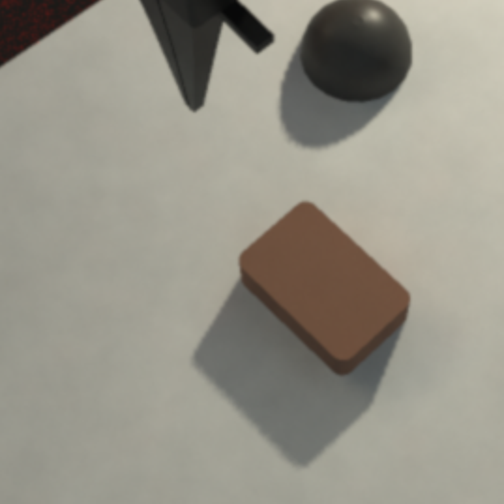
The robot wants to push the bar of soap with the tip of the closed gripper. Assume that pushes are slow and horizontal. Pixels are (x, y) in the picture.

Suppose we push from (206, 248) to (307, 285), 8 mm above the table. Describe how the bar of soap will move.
It slides along with almost no turn.
